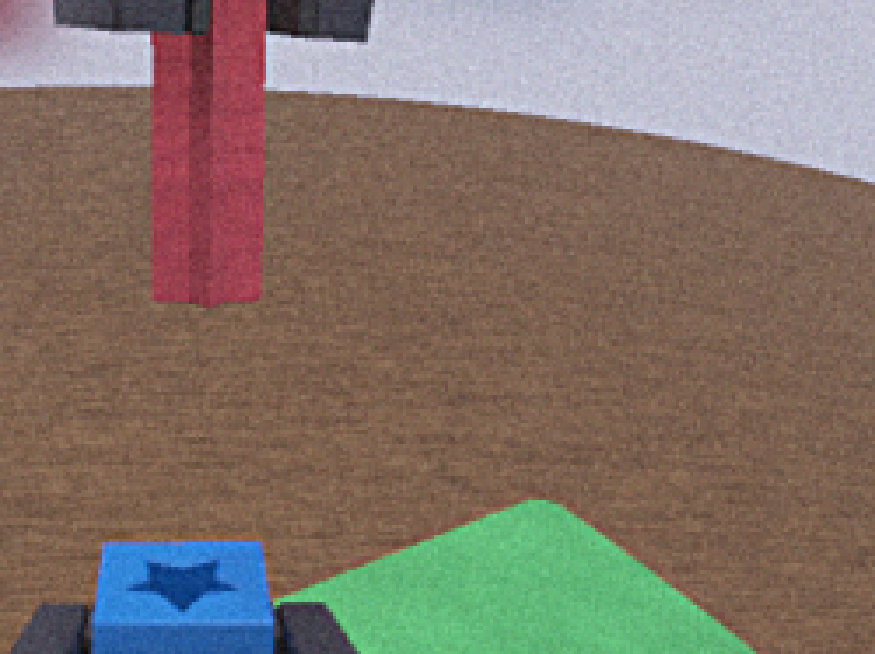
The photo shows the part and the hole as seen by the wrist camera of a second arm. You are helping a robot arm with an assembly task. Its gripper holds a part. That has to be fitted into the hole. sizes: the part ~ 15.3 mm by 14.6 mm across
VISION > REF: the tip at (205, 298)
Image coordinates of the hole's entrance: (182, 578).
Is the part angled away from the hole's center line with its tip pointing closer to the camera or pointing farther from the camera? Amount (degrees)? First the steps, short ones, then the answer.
If it were straight, the part would be seen about 78° from end-on
It's seen about 78° from end-on
Its back end leans 78 - 78 = 0°
Final answer: 0 deg

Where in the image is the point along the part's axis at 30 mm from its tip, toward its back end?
(206, 93)

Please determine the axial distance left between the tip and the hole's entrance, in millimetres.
46.1 mm

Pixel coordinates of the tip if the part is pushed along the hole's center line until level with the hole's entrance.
(204, 581)

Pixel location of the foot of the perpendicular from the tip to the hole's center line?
(180, 297)

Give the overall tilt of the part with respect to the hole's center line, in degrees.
1 deg

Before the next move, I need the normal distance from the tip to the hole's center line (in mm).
3.8 mm
